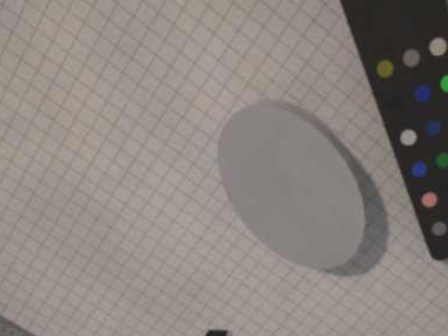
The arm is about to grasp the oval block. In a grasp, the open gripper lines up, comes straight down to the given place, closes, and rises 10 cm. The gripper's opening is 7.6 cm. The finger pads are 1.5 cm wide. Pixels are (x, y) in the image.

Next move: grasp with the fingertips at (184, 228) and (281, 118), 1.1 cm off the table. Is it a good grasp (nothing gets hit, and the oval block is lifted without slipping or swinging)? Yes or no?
No
